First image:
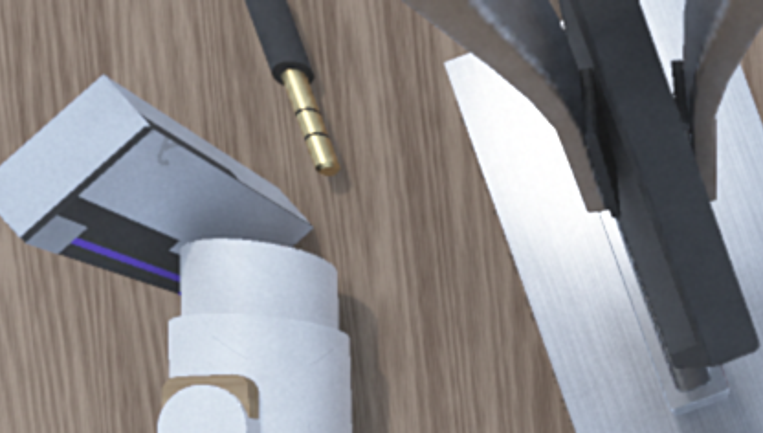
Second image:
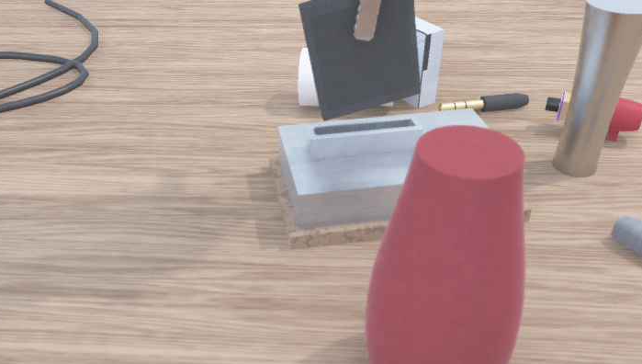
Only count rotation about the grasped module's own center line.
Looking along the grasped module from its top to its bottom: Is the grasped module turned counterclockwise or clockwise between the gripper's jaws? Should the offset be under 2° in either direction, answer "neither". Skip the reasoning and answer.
Counterclockwise
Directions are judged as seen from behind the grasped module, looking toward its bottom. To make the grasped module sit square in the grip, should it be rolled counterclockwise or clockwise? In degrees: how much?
Clockwise, 15.0°
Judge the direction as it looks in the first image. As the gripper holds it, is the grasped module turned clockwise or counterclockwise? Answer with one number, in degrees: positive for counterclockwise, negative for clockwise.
15.0
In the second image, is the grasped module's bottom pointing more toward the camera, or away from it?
Away
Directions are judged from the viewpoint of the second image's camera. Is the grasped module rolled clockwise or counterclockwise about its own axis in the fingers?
Counterclockwise
